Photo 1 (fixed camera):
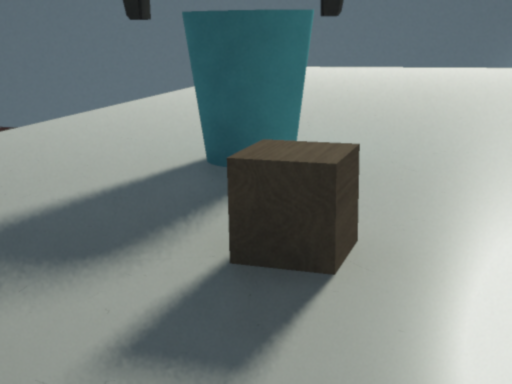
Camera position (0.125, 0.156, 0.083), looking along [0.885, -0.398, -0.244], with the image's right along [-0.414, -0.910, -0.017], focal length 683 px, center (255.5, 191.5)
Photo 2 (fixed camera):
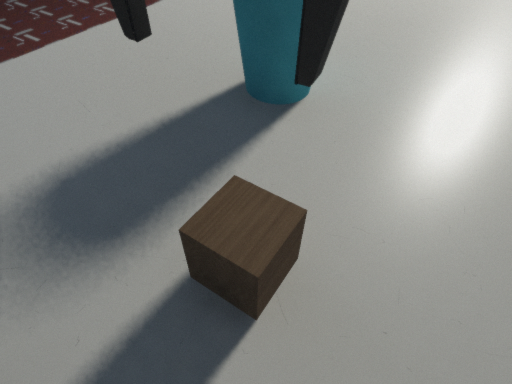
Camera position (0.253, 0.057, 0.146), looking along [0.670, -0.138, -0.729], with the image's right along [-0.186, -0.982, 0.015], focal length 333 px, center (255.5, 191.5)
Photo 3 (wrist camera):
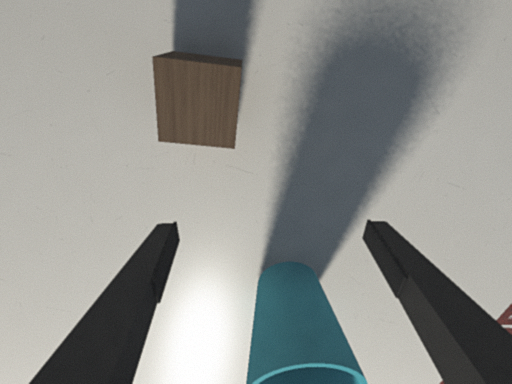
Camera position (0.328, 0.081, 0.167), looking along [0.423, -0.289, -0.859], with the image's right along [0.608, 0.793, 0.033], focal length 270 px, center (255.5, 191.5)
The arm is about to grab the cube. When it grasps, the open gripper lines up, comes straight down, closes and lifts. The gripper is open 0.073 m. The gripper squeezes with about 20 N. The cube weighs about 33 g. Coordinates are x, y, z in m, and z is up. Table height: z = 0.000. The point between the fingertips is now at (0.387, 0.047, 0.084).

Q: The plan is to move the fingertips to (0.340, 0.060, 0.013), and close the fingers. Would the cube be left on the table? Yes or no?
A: No
